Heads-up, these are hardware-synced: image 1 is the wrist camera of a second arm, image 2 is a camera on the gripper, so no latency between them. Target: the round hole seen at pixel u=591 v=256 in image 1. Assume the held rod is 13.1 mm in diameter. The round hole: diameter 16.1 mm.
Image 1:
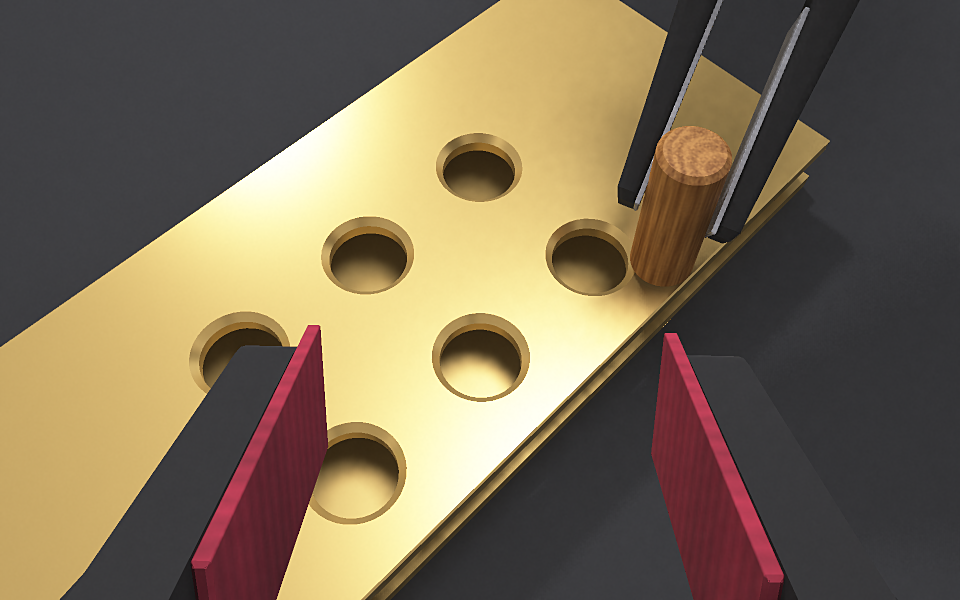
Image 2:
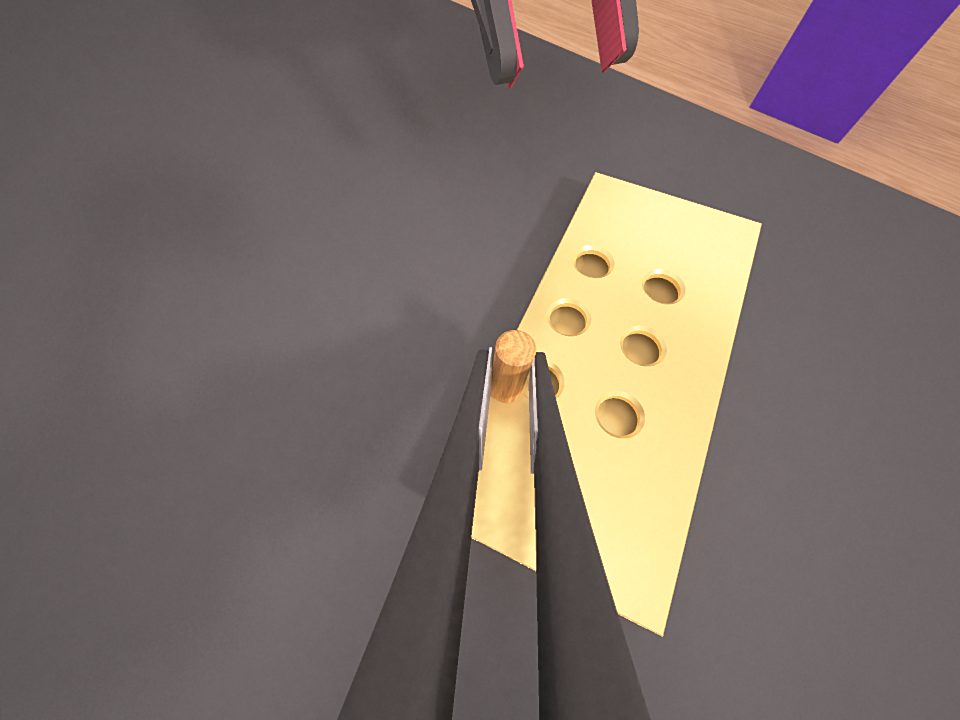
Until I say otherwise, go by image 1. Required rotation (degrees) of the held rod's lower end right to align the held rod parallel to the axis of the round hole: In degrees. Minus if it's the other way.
-2.7

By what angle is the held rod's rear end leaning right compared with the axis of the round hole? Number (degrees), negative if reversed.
-2.7
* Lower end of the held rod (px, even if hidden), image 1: [660, 262]
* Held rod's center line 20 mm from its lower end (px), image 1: [678, 205]
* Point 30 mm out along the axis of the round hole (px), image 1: [615, 166]
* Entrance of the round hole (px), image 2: [540, 380]
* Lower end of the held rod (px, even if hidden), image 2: [505, 388]
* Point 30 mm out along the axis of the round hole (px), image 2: [551, 346]
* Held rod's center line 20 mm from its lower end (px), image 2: [511, 367]
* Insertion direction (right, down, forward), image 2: [0.01, 0.42, 0.91]
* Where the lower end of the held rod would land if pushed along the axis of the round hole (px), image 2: [505, 388]
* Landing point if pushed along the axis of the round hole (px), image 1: [660, 263]
